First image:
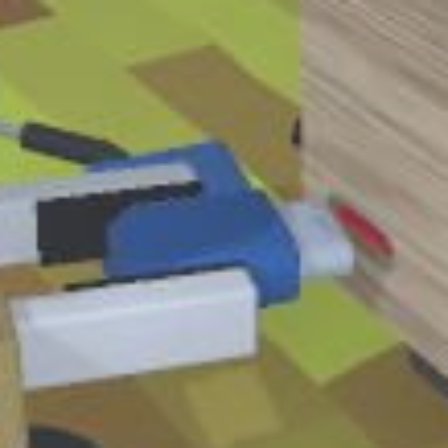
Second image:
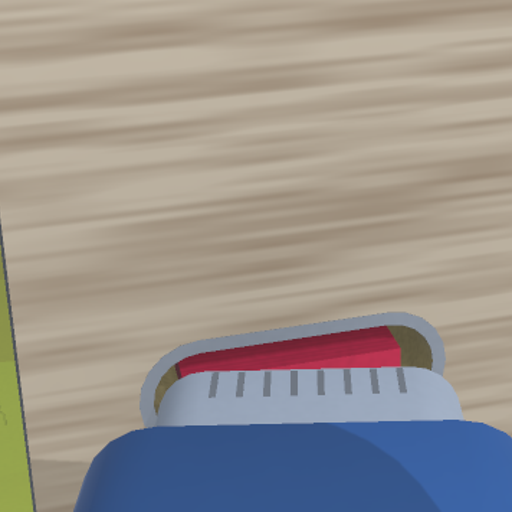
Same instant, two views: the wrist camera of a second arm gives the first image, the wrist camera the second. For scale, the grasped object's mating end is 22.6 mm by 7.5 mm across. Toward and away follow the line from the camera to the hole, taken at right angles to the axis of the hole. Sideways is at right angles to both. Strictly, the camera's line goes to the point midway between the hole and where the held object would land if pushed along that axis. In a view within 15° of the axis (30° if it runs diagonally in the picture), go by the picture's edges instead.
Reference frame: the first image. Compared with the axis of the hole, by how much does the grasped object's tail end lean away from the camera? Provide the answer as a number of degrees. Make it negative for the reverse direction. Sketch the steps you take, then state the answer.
If it were straight, the grasped object would be seen about 63° from end-on
It's seen about 72° from end-on
Its tail end leans 72 - 63 = 9° away from the camera, so its leading end points toward the camera
=> 9
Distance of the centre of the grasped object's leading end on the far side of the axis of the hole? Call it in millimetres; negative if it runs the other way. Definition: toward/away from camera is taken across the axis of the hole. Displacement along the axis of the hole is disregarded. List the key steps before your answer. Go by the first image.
The first image: leading end at (334, 235), hole at (359, 232)
The second image: leading end at (308, 413), hole at (296, 382)
Let g be the gap along the axis, d the offset away from the first image's camera, and s the offset downward in the first image
s ≈ -1.1 mm
In the first image it looks 4.9 mm out along the axis: 0.88 g + 0.47 d = 4.9
In the second image it looks -0.1 mm across the axis (right is positive): -0.95 d + 0.33 s = -0.1
Solving: g = 5.7 mm, d = -0.3 mm
=> -0.3
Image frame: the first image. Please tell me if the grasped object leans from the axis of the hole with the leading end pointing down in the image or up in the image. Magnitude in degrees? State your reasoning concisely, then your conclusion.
Leading end at (334, 235)
30 mm back along its center line: (188, 255)
If it were straight, that would be at (203, 284)
The difference has a component of 32.1 px up in the image
At about 5.23 px/mm, that's 32.1 / 5.23 = 6.1 mm
Its tail end leans asin(6.1 / 30) = 12° that way, so its leading end points down in the image
=> down, 12°
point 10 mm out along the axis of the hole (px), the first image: (318, 247)
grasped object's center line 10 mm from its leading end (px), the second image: (309, 493)
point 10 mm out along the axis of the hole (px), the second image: (330, 458)
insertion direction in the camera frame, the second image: [-0.23, -0.31, 0.93]
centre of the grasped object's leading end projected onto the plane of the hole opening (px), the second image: (291, 371)
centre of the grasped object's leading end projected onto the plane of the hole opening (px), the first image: (358, 227)
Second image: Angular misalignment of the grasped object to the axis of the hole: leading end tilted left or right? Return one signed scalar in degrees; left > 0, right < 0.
-12
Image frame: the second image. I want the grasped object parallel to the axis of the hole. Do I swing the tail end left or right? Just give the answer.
right
